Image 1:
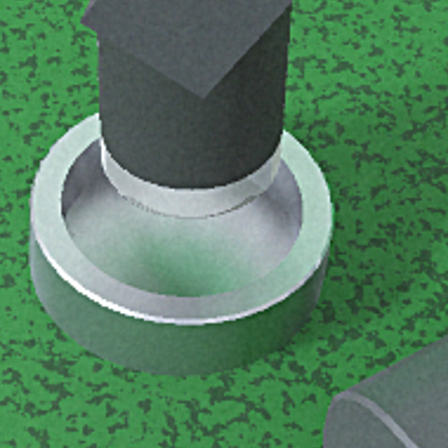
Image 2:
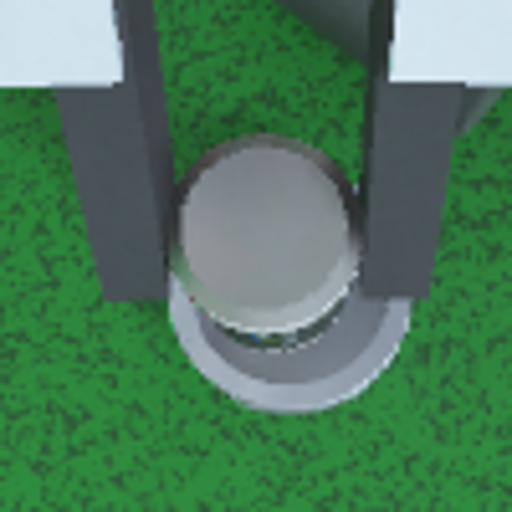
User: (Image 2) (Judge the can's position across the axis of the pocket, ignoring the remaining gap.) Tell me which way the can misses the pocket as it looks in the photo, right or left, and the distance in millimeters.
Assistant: Left, 2.2 millimeters
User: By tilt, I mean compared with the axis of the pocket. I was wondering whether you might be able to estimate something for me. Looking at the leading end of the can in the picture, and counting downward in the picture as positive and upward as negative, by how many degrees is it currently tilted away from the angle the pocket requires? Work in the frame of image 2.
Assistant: -3°
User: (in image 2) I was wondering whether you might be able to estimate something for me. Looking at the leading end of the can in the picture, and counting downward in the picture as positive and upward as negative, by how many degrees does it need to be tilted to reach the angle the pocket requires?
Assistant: +3°
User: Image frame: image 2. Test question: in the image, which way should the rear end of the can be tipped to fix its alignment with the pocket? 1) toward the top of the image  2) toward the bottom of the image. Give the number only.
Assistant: 1
